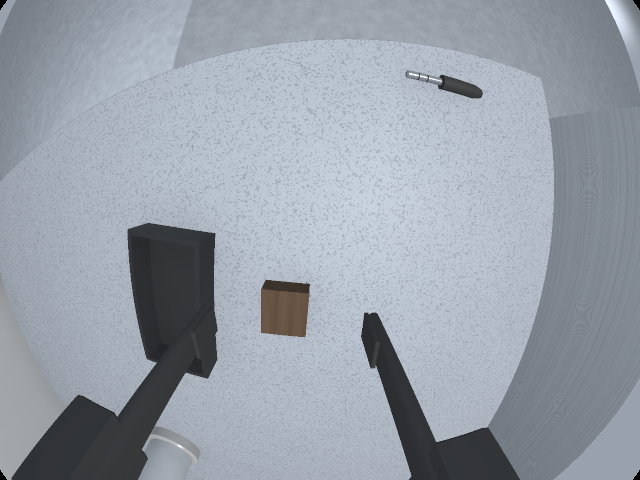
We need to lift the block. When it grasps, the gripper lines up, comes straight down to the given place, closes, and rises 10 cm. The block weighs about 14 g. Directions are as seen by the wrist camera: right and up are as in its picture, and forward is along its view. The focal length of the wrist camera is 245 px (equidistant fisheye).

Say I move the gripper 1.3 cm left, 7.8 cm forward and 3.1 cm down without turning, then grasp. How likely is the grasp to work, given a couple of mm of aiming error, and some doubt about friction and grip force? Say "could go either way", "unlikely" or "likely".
likely

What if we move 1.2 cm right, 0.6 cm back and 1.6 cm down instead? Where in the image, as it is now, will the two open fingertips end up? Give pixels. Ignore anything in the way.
(239, 356) and (388, 359)

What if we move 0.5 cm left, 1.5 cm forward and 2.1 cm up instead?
(215, 270) and (348, 275)

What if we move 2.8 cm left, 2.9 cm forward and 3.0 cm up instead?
(192, 251) and (305, 256)

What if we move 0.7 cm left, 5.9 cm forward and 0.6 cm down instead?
(240, 301) and (337, 305)

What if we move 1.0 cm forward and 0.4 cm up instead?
(222, 304) and (358, 310)

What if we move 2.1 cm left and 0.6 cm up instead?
(178, 303) and (316, 313)

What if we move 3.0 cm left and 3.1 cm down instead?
(174, 364) and (298, 380)

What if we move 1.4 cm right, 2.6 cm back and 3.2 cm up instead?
(218, 254) and (415, 260)
